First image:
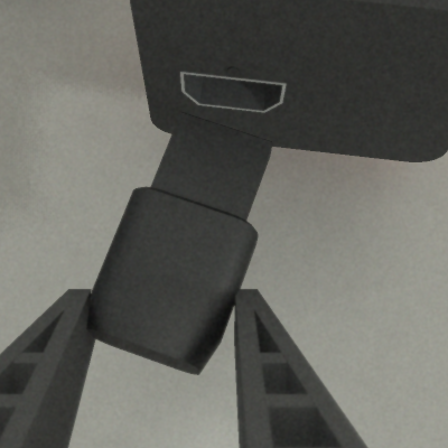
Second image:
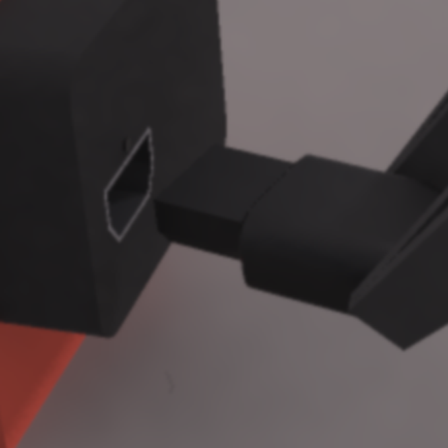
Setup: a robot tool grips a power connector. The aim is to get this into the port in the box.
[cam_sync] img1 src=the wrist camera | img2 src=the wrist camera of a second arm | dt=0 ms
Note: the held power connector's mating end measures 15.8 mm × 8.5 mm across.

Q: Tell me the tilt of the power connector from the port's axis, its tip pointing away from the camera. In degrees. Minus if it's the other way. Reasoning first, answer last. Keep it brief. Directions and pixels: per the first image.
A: If it were straight, the power connector would be seen about 64° from end-on
It's seen about 64° from end-on
Its tail end leans 64 - 64 = 0°
Answer: 0
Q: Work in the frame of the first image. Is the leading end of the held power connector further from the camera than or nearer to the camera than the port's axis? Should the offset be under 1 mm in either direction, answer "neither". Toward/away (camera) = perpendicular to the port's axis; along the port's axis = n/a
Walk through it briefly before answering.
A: The first image: tip at [226, 138], port at [232, 93]
The second image: tip at [186, 196], port at [130, 188]
Let g be the gap along the axis, d the offset away from the first image's camera, and s the offset to the right in the first image
s ≈ 0.0 mm
In the first image it looks 7.2 mm out along the axis: 0.87 g + 0.49 d = 7.2
In the second image it looks 0.0 mm across the axis (down is positive): 0.84 d - 0.55 s = 0.0
Solving: g = 8.3 mm, d = 0.0 mm
Answer: neither
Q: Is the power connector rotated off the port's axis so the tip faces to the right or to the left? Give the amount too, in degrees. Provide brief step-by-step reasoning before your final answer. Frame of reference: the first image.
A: Tip at [226, 138]
30 mm back along its center line: [163, 301]
If it were straight, that would be at [204, 312]
The difference has a component of 41.8 px to the left
At about 6.29 px/mm, that's 41.8 / 6.29 = 6.6 mm
Its tail end leans asin(6.6 / 30) = 13° that way, so its tip points to the right
Answer: Right, 13 degrees
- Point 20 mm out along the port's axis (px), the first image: [218, 204]
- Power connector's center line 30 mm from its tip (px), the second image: [377, 245]
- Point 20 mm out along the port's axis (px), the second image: [267, 206]
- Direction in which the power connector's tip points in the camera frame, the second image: [-0.91, -0.22, 0.36]
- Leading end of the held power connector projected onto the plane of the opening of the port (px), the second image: [130, 189]
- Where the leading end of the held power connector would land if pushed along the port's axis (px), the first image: [232, 93]
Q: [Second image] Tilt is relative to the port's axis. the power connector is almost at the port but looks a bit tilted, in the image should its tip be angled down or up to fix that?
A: its tip should be angled down.
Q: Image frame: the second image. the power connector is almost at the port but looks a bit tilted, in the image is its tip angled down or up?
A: its tip is angled up.
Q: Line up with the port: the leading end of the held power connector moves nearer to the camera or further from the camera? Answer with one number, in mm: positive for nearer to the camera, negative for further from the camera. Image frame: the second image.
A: 0.0
